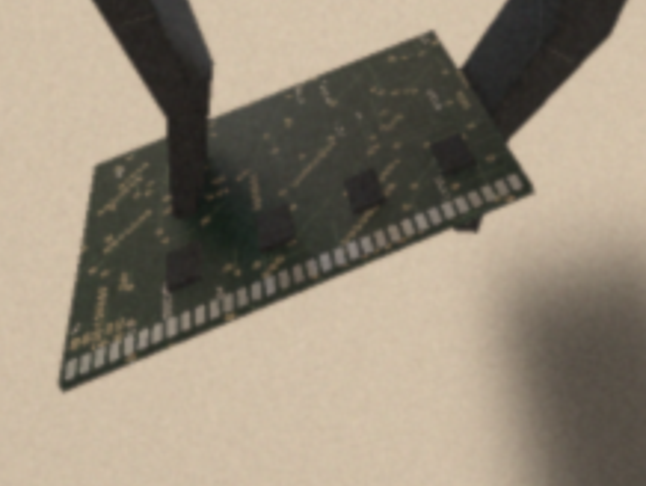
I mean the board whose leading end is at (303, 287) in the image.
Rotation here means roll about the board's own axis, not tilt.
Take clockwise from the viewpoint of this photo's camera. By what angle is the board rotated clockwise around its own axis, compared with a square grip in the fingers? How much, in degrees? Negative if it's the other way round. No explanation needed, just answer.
-27

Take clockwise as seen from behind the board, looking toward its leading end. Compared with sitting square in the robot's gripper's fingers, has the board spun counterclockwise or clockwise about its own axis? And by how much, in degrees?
Clockwise, 27°

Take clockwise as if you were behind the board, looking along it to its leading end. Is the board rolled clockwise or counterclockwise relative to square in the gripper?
Clockwise
